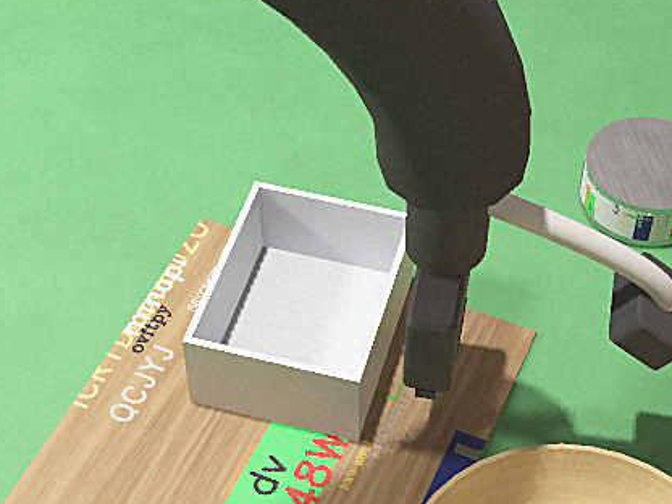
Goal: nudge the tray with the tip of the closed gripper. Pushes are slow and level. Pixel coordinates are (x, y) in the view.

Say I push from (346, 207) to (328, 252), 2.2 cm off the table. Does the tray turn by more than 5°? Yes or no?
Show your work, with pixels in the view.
In the view, it goes mostly down.
The center of mass is at (305, 314).
The push's line passes through the center of mass.
Pushing down, through the center of mass, slides it with almost no turn.
Answer: No
